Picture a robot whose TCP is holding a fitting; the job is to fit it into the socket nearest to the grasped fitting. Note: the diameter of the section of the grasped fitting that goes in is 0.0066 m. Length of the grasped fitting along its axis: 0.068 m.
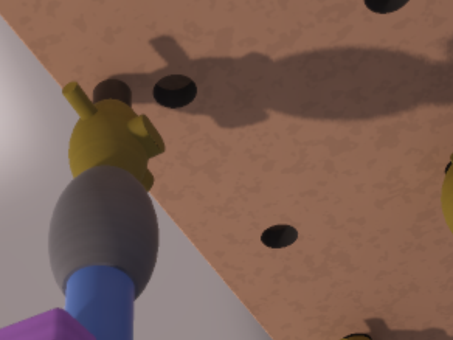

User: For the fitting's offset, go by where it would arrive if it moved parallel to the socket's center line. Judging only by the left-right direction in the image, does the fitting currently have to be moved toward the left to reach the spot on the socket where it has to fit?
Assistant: No
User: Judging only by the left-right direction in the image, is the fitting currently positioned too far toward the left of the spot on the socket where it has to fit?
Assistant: Yes
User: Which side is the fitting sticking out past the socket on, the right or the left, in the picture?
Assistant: left
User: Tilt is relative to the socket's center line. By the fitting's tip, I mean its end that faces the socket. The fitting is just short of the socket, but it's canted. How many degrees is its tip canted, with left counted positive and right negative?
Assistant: -2°
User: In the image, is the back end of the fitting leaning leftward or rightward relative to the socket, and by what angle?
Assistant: Leftward, 2°
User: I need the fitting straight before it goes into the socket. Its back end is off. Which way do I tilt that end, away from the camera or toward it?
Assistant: Away from the camera.
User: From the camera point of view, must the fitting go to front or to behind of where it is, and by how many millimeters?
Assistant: To behind, 1 mm
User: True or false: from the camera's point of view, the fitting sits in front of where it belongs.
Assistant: True
